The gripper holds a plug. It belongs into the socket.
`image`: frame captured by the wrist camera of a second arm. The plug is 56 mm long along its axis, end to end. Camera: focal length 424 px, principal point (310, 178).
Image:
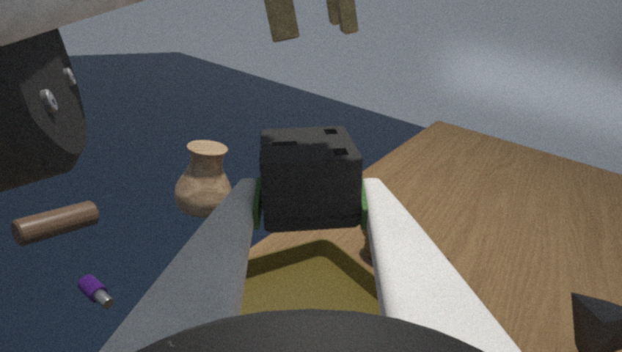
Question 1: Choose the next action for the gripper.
Tilt the plug's tail end 9 degrees right and 4 degrees farther from the camera, pivoting on its tip. Shift the plug 2.1 mm left and 3.1 mm farther from the camera. Then slide it straight in.
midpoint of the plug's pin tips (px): (311, 34)
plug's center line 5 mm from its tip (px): (308, 16)
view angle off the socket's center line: 72 degrees
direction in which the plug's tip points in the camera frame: [0.18, 0.88, 0.44]
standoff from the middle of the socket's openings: 34.3 mm
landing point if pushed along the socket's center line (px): (313, 145)
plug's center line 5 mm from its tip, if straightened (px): (310, 16)
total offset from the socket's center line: 3.8 mm
